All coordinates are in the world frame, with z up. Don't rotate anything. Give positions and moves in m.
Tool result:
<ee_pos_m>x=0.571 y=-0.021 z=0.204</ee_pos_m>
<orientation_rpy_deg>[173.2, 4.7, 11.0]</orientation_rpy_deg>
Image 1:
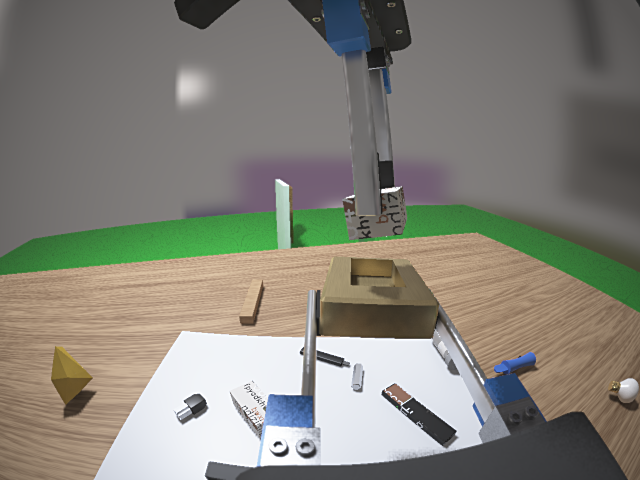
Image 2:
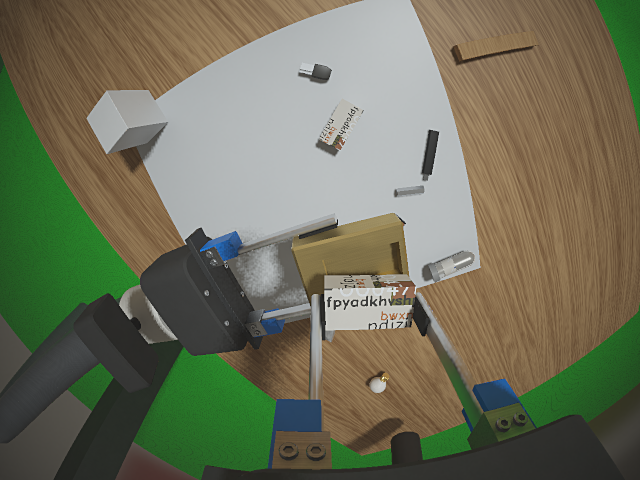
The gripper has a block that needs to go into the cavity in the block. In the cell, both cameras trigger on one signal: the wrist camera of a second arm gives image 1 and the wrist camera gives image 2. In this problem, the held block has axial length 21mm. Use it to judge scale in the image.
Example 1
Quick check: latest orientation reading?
[173.2, 4.7, 11.0]
